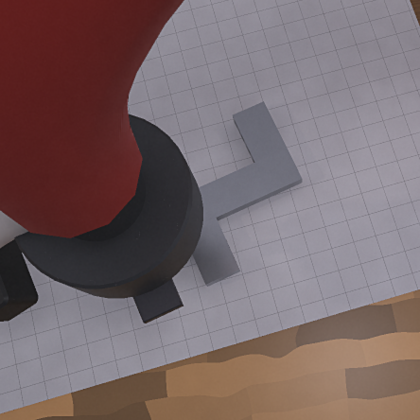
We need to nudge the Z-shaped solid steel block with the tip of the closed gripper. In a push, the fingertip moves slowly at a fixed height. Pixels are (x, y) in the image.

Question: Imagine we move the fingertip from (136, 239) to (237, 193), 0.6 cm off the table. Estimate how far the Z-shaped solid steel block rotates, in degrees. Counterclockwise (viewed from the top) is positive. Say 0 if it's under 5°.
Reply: 0
